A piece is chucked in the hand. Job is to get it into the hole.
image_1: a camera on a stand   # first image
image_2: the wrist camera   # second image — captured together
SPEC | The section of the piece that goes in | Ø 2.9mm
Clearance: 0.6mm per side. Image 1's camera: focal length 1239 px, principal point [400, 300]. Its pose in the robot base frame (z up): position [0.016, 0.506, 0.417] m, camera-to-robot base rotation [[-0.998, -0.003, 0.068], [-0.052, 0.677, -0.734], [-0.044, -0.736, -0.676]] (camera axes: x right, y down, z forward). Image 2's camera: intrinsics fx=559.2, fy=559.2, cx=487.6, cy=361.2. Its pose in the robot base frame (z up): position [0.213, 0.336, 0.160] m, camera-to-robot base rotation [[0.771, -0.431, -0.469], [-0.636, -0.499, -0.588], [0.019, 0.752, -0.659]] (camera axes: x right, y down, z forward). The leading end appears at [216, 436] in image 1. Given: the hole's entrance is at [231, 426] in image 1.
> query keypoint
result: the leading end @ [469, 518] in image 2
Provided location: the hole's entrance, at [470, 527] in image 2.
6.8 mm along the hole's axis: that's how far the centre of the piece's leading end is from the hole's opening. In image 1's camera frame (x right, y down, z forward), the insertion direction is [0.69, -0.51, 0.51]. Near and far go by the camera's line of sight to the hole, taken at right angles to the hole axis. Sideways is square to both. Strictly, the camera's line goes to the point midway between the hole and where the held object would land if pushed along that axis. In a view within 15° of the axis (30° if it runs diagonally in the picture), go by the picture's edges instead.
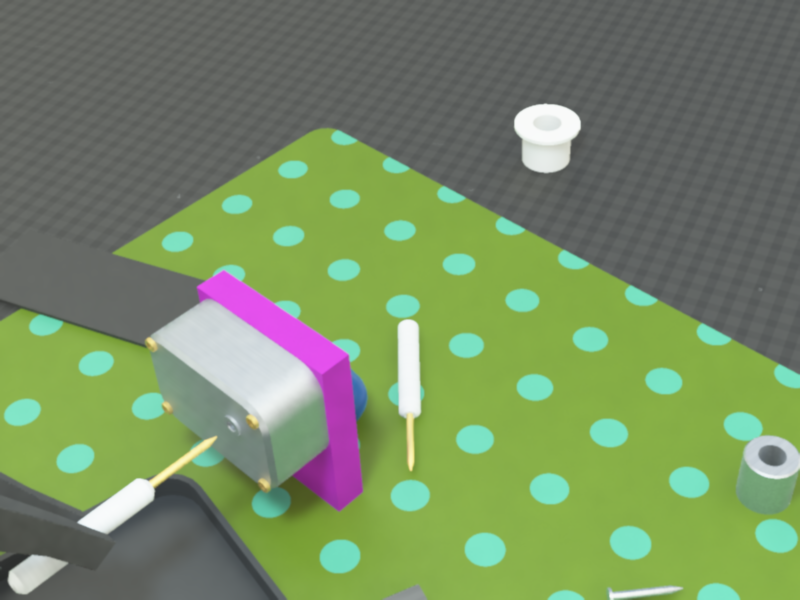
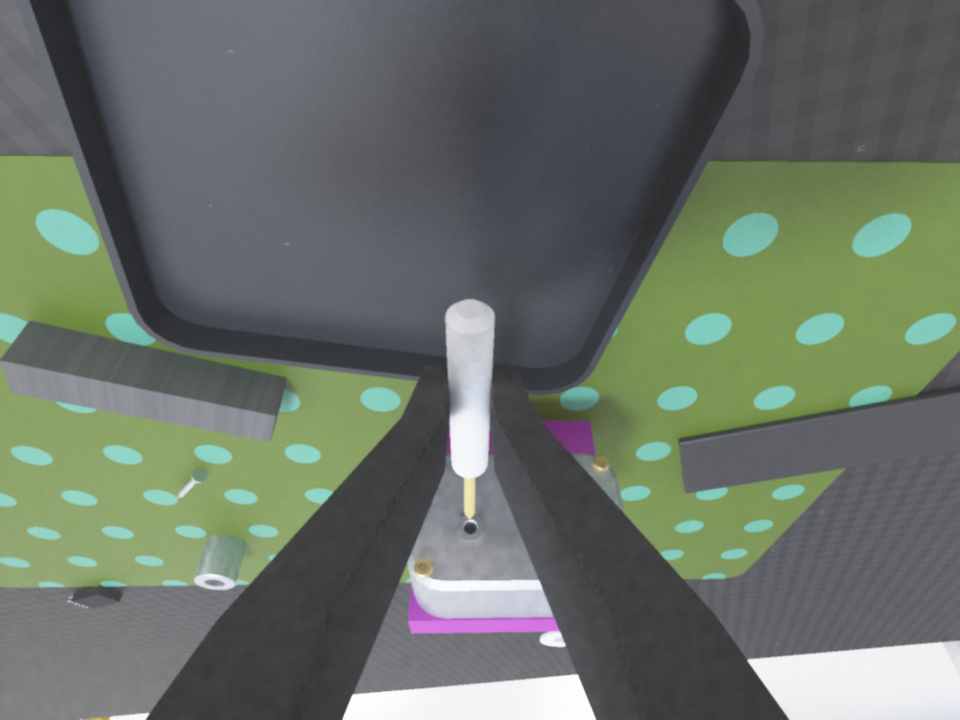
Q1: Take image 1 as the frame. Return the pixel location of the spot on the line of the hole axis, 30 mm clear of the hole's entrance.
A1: [165, 475]

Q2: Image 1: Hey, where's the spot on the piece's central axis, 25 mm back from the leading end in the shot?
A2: [161, 477]

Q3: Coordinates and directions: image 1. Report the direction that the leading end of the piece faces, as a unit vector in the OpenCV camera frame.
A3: [0.69, -0.51, 0.51]

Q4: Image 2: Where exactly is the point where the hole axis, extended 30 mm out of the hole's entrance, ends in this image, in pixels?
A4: [470, 477]

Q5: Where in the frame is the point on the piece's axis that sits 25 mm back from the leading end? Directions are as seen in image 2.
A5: [469, 475]

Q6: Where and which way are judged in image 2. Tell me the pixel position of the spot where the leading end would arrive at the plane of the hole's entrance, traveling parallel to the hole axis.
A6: [469, 528]

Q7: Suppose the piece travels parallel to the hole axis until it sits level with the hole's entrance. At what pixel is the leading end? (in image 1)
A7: [231, 426]

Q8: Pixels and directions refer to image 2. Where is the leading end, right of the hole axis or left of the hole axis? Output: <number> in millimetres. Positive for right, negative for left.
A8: -0.3
